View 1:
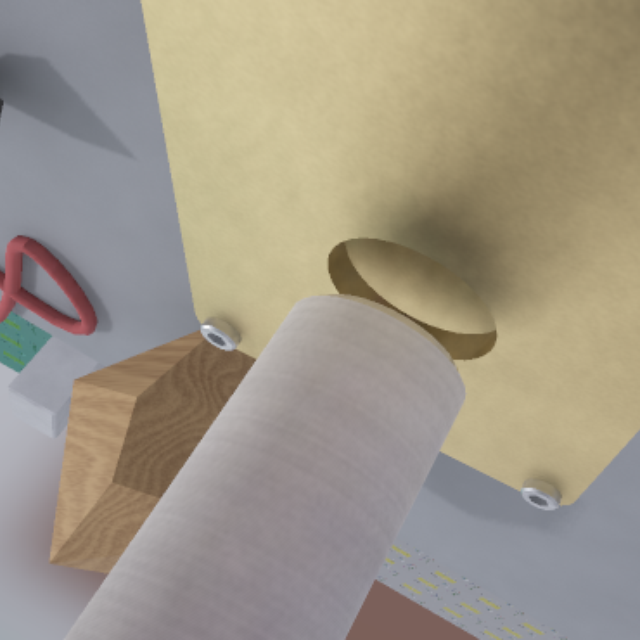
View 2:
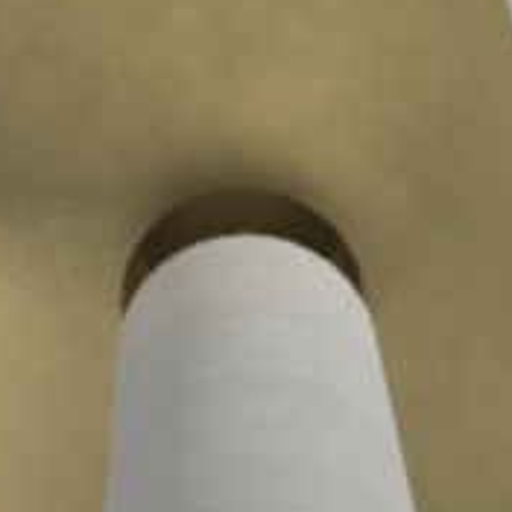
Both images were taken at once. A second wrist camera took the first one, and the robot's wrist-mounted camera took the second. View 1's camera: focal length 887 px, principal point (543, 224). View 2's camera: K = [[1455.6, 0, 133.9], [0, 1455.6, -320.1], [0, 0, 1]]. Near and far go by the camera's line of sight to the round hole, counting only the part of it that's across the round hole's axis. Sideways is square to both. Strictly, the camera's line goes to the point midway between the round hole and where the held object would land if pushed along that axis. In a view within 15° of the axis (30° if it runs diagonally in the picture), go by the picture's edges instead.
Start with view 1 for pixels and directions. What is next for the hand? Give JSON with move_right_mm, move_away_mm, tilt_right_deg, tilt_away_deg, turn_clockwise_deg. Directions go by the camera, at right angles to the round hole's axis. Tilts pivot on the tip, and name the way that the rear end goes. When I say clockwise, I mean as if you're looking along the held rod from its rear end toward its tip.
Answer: {"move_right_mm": 0.0, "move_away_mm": 0.0, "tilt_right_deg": 0, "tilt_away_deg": 0, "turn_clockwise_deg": 0}
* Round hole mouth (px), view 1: (411, 302)
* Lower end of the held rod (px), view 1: (383, 347)
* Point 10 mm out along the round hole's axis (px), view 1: (375, 362)
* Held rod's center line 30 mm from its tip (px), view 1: (254, 566)
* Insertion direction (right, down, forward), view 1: [0.37, -0.71, 0.59]
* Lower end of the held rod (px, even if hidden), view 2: (246, 347)
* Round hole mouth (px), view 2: (242, 304)
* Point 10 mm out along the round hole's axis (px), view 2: (247, 361)
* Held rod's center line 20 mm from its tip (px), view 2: (255, 483)
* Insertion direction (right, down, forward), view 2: [0.03, -0.12, 0.99]
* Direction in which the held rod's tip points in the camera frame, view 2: [0.04, -0.12, 0.99]
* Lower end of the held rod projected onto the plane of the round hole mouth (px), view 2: (243, 304)
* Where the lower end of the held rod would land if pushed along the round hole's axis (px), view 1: (410, 302)
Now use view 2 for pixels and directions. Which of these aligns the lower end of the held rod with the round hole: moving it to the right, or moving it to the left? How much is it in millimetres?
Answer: 0.0 mm
